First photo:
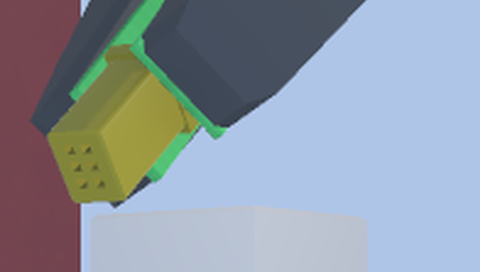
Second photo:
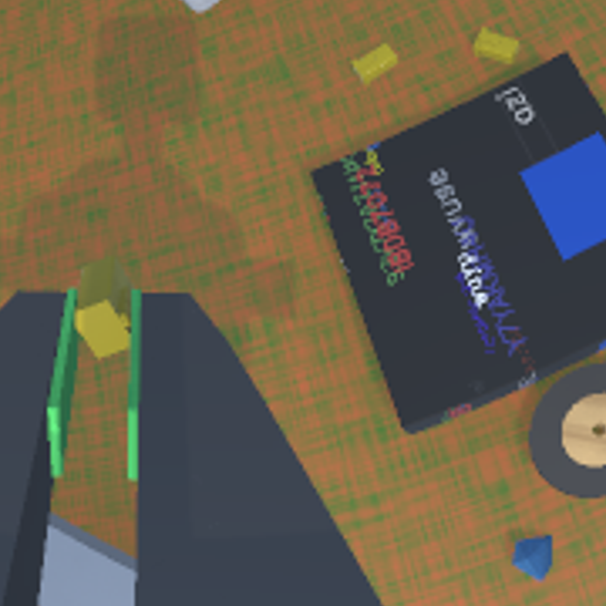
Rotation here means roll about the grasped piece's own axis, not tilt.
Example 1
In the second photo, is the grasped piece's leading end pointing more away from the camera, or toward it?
Away

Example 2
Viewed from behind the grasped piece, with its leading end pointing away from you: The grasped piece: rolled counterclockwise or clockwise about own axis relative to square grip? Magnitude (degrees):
Counterclockwise, 27 deg
